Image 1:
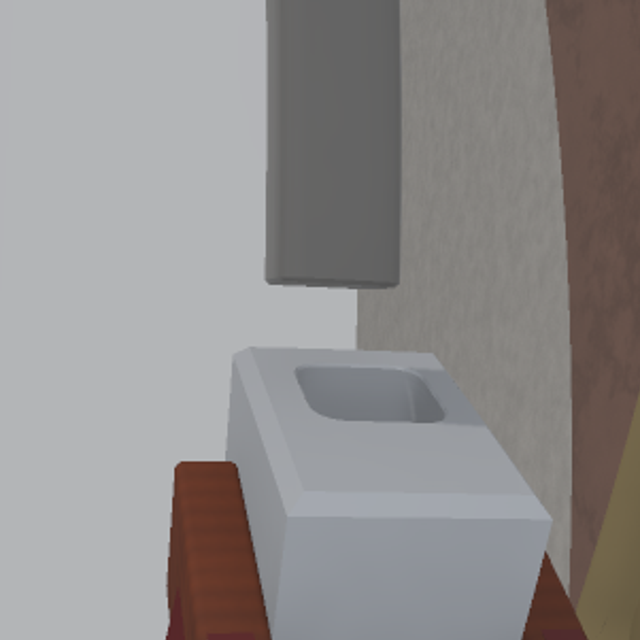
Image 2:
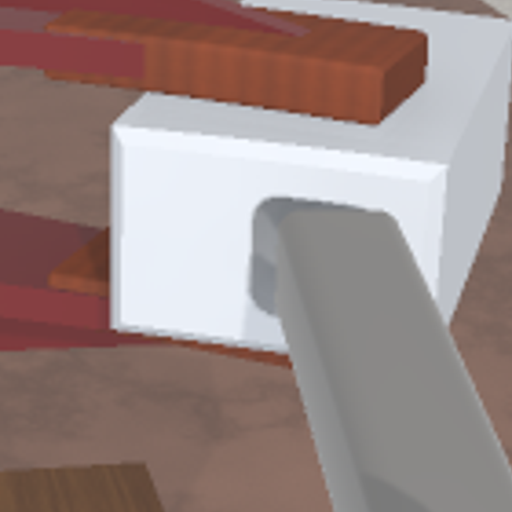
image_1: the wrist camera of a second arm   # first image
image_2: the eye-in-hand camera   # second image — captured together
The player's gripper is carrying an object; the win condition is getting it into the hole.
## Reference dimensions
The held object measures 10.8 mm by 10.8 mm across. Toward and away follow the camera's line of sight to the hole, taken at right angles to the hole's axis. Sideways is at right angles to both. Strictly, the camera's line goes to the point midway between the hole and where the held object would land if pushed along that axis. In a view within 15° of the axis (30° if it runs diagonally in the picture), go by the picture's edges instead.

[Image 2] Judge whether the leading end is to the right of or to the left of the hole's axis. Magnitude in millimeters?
1.7 mm right
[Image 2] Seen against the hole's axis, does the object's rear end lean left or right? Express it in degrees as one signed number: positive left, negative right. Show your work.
Leading end at x=336, y=264
30 mm back along its center line: x=395, y=422
If it were straight, that would be at x=256, y=408
The difference has a component of 127.8 px right
At about 13.44 px/mm, that's 127.8 / 13.44 = 9.5 mm
Its rear end leans asin(9.5 / 30) = 18° that way, so its leading end points left
=> -18
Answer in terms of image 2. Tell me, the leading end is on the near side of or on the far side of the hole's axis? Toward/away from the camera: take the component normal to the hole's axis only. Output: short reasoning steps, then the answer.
Image 2: leading end at x=336, y=264, hole at x=314, y=263
Image 1: leading end at x=330, y=285, hole at x=369, y=391
Let g be the gap along the axis, d the offset away from image 2's camera, and s the offset to the right in image 2
s ≈ 1.7 mm
In image 2 it looks -0.9 mm out along the axis: 0.42 g + 0.91 d - 0.01 s = -0.9
In image 1 it looks 8.9 mm out along the axis: 0.92 g - 0.05 d + 0.38 s = 8.9
Solving: g = 8.7 mm, d = -5.0 mm
=> Near side
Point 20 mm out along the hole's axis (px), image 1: x=394, y=174
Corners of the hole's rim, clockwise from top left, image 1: x=291, y=363, x=415, y=367, x=453, y=422, x=317, y=418
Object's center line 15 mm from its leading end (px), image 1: x=332, y=121
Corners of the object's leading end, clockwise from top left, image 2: x=282, y=212, x=395, y=213, x=388, y=315, x=278, y=315
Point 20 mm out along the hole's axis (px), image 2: x=265, y=348
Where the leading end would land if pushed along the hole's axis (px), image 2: x=355, y=231
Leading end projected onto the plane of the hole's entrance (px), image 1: x=321, y=374
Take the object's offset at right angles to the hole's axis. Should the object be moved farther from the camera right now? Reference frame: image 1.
No
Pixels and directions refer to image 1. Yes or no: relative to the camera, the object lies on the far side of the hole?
Yes
